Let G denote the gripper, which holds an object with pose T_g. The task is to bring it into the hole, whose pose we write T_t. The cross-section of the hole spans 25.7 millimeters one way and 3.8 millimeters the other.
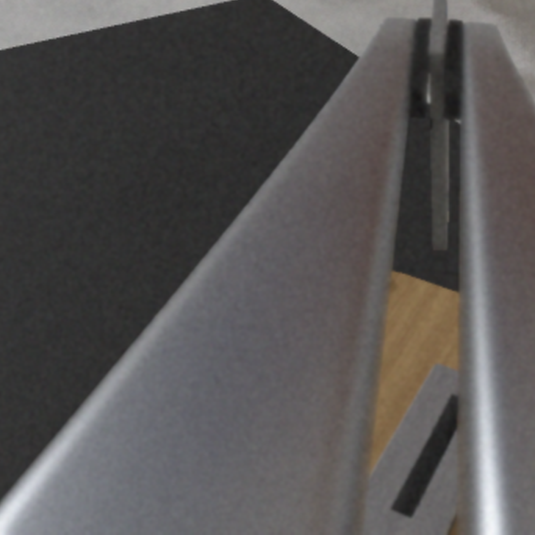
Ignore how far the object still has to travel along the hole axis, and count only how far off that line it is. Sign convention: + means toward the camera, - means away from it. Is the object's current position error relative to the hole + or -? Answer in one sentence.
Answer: The error is -.
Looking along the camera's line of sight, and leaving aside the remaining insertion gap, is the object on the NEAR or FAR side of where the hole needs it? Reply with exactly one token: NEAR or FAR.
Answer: FAR
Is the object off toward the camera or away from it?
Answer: away
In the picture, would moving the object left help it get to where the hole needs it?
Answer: No
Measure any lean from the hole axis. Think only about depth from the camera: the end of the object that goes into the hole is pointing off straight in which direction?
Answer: Toward the camera
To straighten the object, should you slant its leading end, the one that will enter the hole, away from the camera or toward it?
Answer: away
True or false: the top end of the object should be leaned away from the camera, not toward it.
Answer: False
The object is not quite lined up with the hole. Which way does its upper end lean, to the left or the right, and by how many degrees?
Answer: To the left, 5°
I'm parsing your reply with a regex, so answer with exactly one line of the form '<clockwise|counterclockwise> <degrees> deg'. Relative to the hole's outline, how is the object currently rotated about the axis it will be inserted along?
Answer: counterclockwise 22 deg
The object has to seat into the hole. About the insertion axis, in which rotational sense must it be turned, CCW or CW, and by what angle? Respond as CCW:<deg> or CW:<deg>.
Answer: CW:22
